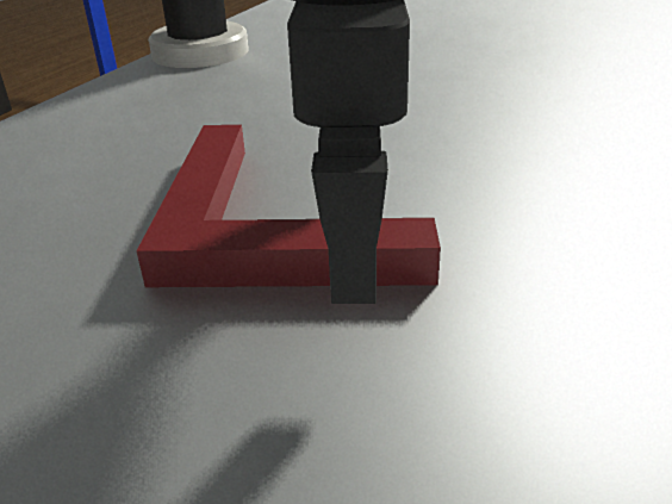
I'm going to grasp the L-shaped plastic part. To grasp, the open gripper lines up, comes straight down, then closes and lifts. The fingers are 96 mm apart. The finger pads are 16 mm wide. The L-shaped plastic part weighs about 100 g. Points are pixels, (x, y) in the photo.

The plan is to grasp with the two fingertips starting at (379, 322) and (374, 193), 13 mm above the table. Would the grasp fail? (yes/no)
no
